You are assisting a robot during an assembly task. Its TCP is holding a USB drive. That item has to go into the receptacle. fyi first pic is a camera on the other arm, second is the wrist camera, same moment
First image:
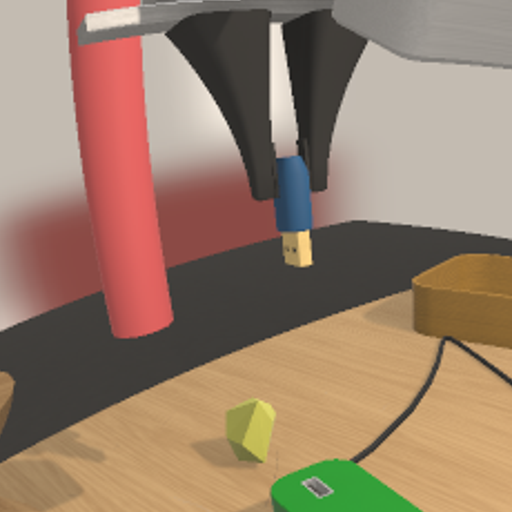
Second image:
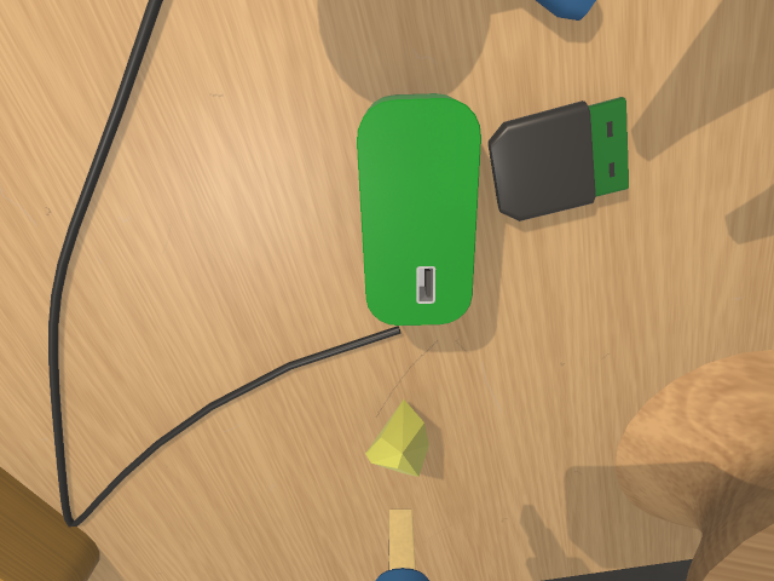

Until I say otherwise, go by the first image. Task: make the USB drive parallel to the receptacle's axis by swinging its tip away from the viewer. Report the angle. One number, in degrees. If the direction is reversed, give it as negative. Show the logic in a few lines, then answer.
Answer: If it were straight, the USB drive would be seen about 78° from end-on
It's seen about 79° from end-on
Its rear end leans 79 - 78 = 1° away from the viewer, so its tip points toward the viewer
Final answer: 1

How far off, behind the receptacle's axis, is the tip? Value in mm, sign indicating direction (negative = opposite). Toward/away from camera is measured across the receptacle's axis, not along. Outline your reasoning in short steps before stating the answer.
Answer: The first image: tip at [298, 264], receptacle at [317, 487]
The second image: tip at [400, 528], receptacle at [425, 285]
Let g be the gap along the axis, d the offset away from the first image's camera, and s the offset to the right in the first image
s ≈ 1.6 mm
In the first image it looks 76.0 mm out along the axis: 0.85 g + 0.53 d = 76.0
In the second image it looks -12.7 mm across the axis (right is positive): -0.58 d - 0.81 s = -12.7
Solving: g = 77.2 mm, d = 19.7 mm
Final answer: 19.7

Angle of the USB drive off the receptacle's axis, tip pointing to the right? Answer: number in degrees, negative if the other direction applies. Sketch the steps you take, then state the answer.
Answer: Tip at [298, 264]
30 mm back along its center line: [290, 177]
If it were straight, that would be at [291, 177]
The difference has a component of 1.7 px to the left
At about 3.15 px/mm, that's 1.7 / 3.15 = 0.5 mm
Its rear end leans asin(0.5 / 30) = 1° that way, so its tip points to the right
Final answer: 1

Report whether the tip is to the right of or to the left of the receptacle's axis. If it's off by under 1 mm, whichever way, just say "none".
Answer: Right
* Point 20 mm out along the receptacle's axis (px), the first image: [311, 438]
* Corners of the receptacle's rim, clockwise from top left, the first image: [303, 482], [314, 478], [331, 491], [320, 496]
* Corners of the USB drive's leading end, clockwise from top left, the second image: [389, 508], [412, 508], [410, 547], [388, 547]
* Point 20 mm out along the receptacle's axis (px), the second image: [430, 314]
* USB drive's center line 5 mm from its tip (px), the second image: [400, 552]
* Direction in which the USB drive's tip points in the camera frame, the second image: [0.00, -0.46, 0.89]
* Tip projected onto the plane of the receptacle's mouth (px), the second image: [396, 329]
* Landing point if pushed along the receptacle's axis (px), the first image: [318, 460]
